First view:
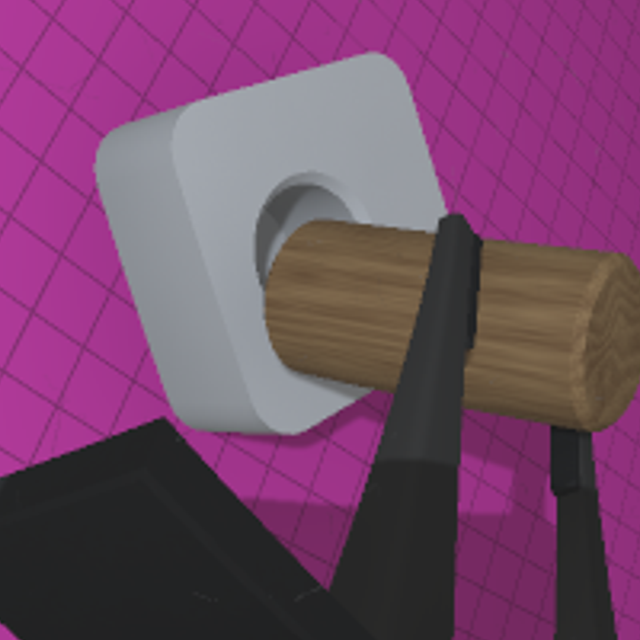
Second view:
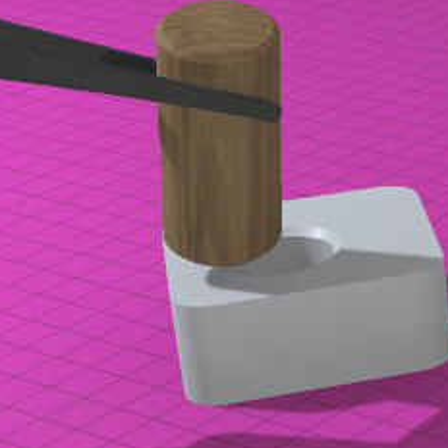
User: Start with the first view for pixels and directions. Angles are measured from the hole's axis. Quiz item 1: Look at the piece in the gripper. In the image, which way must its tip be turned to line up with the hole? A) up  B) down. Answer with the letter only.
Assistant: B
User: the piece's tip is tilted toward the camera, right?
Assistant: yes
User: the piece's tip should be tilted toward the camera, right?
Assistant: no
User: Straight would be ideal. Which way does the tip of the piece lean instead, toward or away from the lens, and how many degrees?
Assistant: Toward the lens, 9°
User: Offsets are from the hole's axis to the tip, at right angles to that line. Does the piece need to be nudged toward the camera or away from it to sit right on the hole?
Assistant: Away from it
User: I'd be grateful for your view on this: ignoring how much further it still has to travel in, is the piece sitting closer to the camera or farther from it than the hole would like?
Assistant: closer
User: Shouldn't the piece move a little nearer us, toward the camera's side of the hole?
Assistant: No
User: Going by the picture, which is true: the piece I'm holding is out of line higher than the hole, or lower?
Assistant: lower
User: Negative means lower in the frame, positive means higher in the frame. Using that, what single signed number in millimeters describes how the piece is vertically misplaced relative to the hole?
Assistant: -7.2 mm
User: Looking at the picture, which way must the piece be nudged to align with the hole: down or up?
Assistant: Up
